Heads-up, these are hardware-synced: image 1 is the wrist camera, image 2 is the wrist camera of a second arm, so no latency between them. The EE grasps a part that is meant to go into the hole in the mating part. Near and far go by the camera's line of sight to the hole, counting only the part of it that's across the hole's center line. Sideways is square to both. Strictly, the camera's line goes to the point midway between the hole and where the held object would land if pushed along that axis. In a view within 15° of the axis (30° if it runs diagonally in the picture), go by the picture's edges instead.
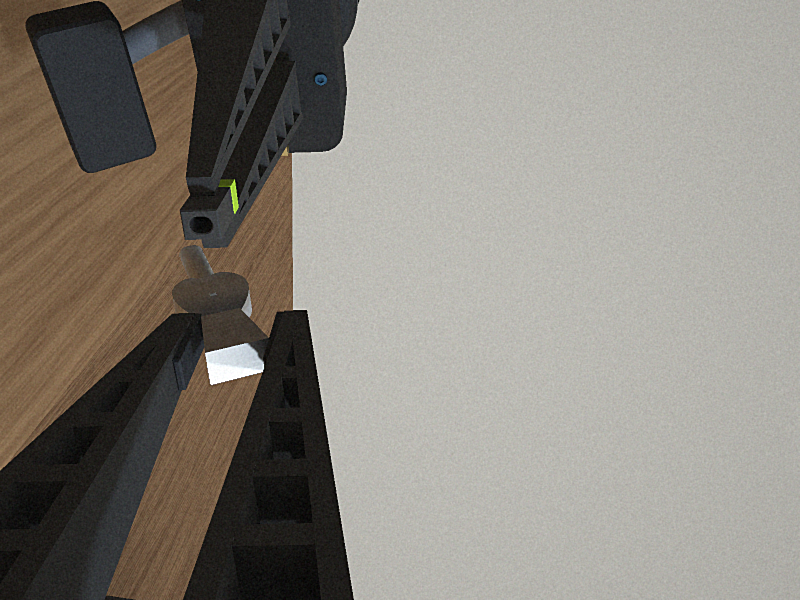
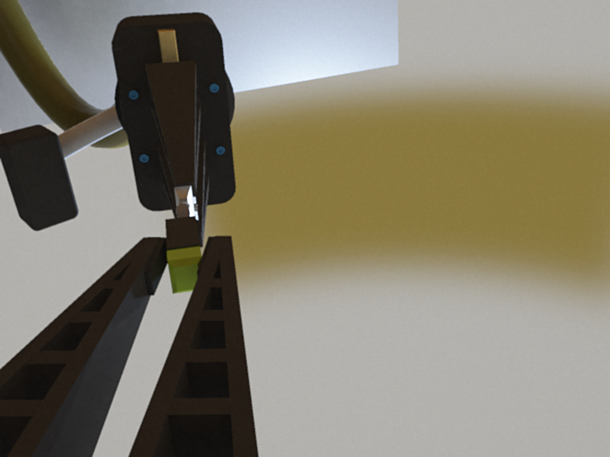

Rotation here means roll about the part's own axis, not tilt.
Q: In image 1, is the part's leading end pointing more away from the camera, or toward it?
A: away
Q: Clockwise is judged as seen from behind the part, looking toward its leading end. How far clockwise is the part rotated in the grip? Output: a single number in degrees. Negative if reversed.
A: 0.3
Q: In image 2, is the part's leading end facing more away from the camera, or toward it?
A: toward
